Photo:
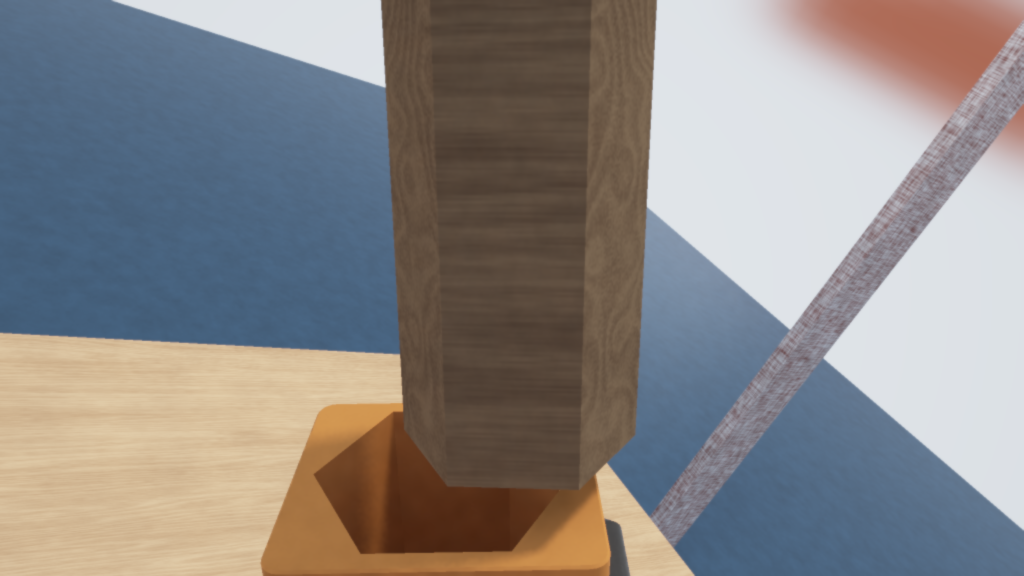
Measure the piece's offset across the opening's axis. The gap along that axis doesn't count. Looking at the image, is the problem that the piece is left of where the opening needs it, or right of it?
It's right of it.
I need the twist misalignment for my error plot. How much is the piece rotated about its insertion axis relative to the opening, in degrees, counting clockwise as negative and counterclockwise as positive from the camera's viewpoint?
-4°
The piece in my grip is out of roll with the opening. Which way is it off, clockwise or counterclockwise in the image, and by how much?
Clockwise, by 4°.
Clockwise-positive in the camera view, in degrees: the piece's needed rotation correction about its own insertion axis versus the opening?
-4°
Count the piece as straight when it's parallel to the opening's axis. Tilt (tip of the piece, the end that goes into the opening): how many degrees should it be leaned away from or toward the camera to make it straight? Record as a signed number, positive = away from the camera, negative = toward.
5°
